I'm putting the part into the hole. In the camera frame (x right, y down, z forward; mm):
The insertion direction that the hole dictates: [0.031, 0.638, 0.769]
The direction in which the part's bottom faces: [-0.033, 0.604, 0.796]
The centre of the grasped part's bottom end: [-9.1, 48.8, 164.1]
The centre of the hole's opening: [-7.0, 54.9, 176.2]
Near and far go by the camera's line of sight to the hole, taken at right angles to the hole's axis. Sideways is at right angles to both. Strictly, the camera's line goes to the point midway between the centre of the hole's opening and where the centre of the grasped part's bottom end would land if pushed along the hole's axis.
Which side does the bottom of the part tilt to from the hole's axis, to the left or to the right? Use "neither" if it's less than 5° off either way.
neither
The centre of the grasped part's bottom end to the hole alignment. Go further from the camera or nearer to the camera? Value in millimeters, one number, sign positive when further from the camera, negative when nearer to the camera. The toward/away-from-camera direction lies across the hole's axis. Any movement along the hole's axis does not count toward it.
2.7
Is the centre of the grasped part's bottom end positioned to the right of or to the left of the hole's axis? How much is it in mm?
2.3 mm left
